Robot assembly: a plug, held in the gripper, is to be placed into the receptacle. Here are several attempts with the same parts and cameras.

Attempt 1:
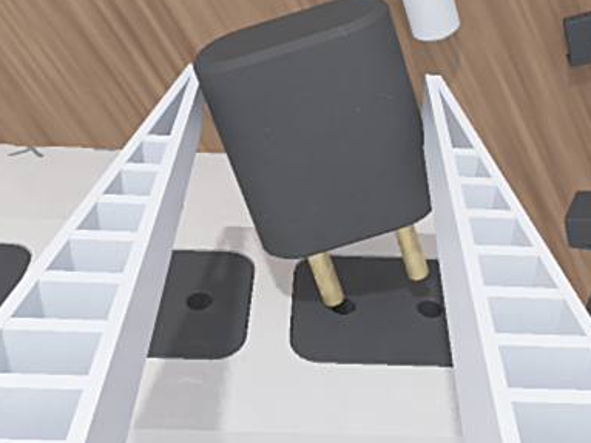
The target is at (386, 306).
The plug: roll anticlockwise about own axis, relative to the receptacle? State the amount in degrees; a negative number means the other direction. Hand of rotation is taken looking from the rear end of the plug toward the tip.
4.8

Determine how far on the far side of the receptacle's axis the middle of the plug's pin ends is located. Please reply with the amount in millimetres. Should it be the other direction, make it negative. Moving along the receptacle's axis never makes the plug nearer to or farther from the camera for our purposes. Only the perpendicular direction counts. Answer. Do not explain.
-0.3
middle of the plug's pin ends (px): (376, 288)

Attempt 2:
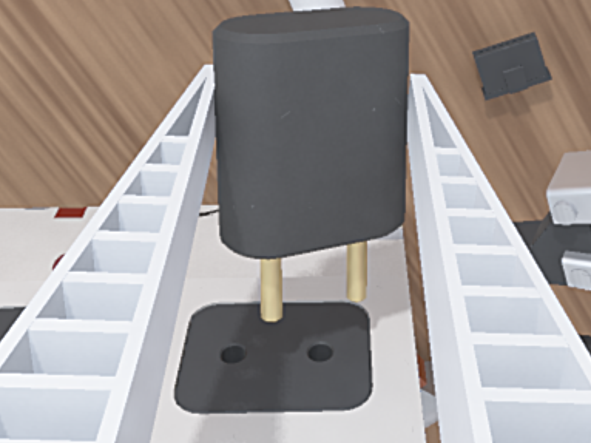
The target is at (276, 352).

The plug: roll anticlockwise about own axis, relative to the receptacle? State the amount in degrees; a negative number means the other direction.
22.9

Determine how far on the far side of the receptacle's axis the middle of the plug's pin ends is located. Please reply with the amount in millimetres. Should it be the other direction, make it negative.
-2.6
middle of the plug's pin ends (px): (315, 307)

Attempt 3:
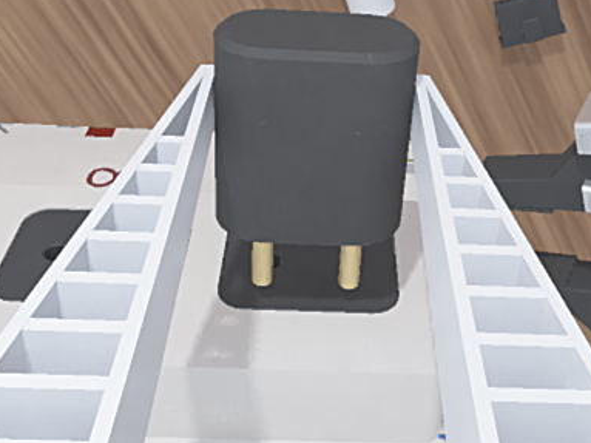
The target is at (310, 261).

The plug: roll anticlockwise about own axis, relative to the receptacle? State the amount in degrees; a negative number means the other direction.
0.0

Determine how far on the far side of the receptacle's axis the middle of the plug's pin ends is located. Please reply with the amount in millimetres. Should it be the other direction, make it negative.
-13.5
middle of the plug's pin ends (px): (305, 282)

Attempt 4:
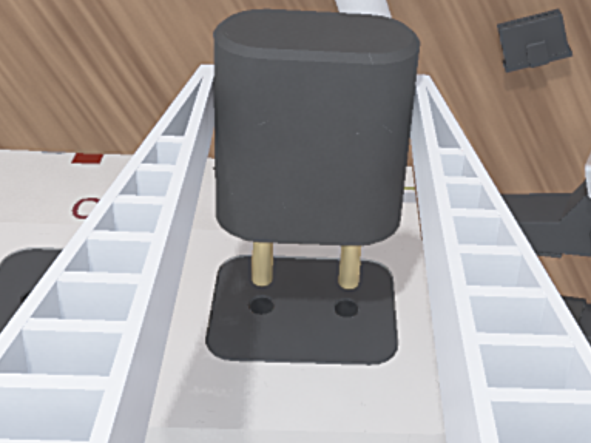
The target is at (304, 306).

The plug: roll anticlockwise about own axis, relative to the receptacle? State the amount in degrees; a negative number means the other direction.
0.0

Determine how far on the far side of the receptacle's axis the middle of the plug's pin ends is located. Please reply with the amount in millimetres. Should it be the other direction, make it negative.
0.0
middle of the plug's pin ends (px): (305, 282)

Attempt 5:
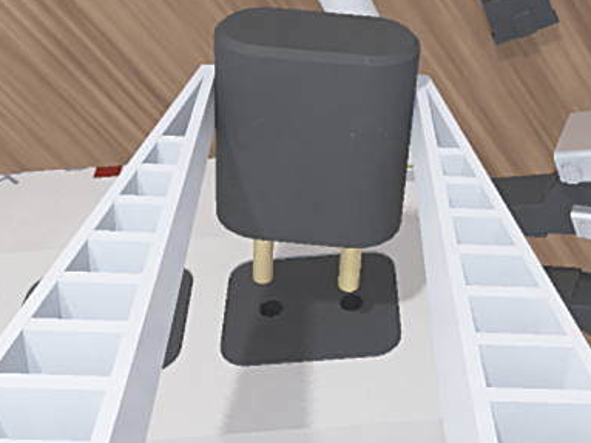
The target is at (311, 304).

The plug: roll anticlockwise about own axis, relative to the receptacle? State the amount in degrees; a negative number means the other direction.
-5.6

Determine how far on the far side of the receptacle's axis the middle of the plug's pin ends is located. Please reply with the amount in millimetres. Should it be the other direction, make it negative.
-7.4
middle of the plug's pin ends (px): (305, 282)

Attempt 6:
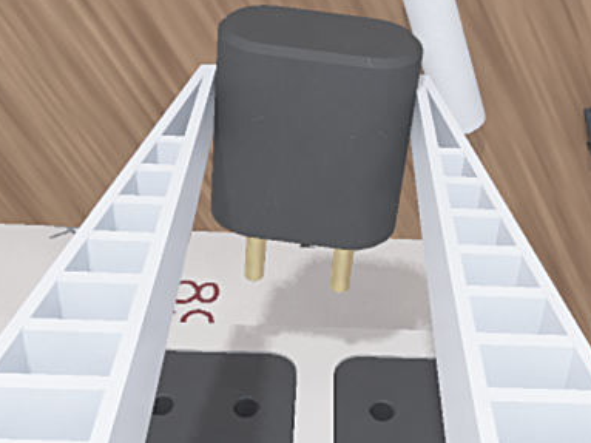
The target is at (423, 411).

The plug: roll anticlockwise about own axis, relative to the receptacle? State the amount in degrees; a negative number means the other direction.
-5.2

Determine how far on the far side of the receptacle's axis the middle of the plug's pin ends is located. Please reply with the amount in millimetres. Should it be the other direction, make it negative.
5.3
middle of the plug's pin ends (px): (296, 281)

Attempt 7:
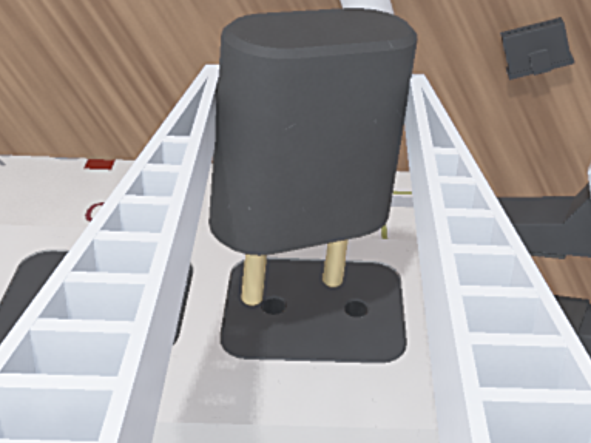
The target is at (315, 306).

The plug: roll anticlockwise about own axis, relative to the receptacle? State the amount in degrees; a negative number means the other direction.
25.4

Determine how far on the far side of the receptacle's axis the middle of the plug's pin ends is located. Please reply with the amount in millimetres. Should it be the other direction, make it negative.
-7.5
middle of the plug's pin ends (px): (293, 290)

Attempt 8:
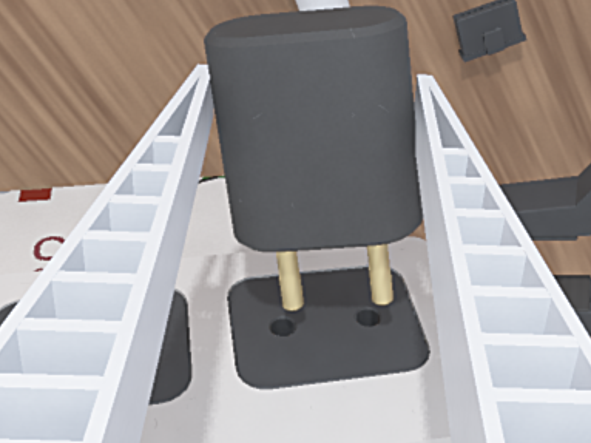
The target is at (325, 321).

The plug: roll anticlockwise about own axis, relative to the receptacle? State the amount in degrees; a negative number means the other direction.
-14.8

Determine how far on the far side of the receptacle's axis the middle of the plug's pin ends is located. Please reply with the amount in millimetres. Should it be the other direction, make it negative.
-3.4
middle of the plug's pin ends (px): (338, 303)
